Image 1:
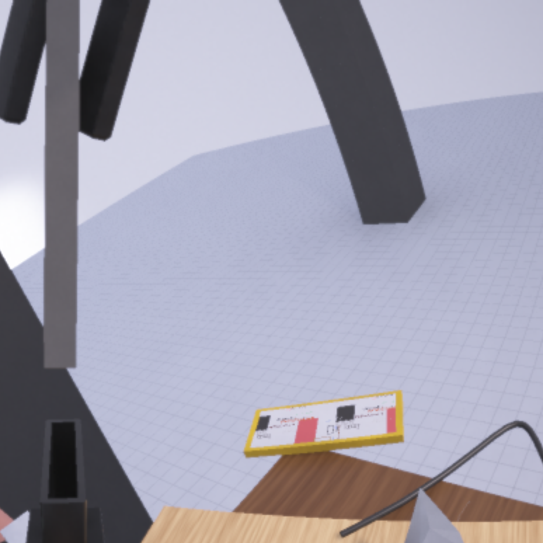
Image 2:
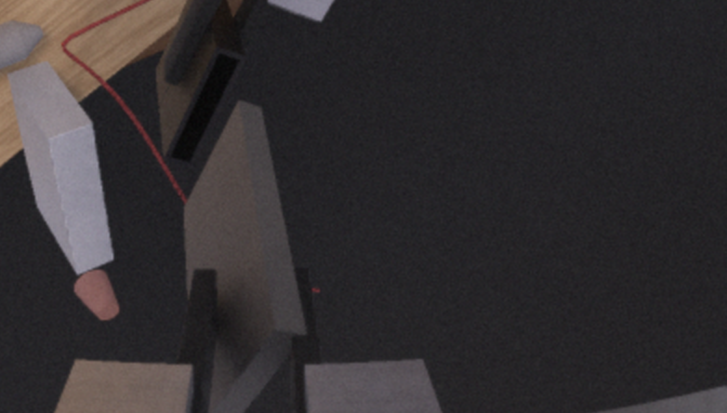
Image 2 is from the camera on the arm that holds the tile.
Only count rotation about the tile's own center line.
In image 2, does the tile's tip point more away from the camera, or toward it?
Away
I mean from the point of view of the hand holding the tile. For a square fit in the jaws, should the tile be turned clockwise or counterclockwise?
Counterclockwise
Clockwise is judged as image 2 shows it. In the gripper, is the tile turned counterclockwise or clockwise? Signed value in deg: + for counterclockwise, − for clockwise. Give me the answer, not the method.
-25
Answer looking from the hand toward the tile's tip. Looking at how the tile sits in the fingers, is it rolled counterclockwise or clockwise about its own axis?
Clockwise
